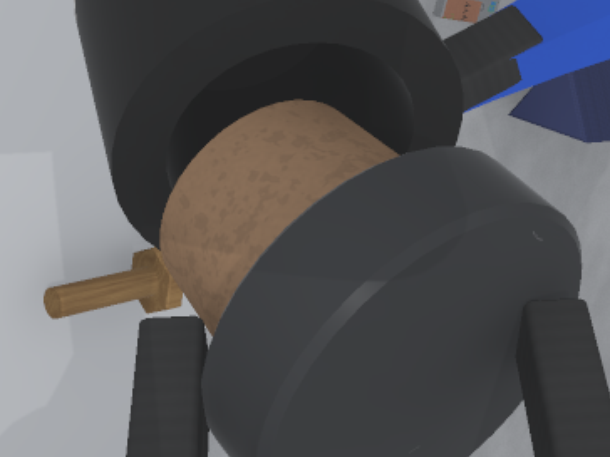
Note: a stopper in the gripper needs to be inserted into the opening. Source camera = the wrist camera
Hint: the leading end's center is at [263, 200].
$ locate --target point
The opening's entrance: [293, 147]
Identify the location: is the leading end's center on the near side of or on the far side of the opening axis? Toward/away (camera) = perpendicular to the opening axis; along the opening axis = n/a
Far side
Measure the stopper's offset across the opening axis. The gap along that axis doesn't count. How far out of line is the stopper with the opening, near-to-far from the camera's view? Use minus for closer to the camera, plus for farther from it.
+2.1 mm
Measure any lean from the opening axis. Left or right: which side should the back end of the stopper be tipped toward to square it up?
Left
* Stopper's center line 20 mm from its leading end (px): [357, 298]
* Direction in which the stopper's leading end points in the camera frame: [-0.58, -0.55, 0.61]
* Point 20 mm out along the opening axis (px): [338, 259]
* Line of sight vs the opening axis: 44°
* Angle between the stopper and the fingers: 33°
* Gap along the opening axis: 4.9 mm
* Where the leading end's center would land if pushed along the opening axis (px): [254, 174]
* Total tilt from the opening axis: 19°
